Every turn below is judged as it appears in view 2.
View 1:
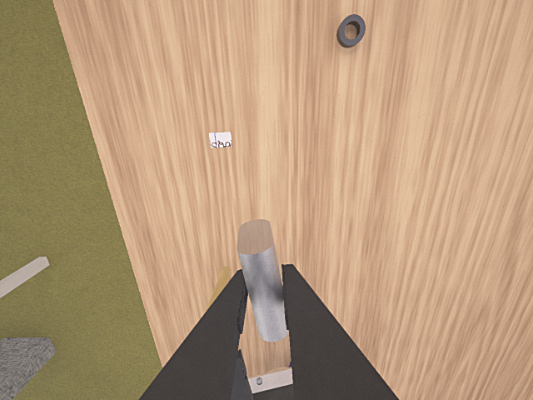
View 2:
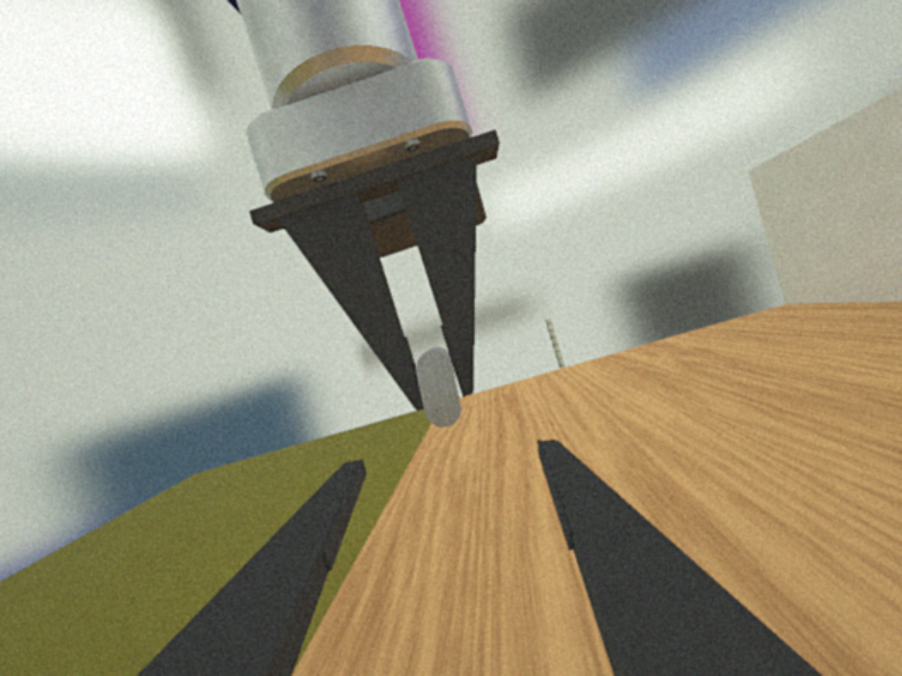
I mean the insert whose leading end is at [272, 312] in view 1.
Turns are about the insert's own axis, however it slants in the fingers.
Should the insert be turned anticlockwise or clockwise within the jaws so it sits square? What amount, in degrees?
Anticlockwise, 5°
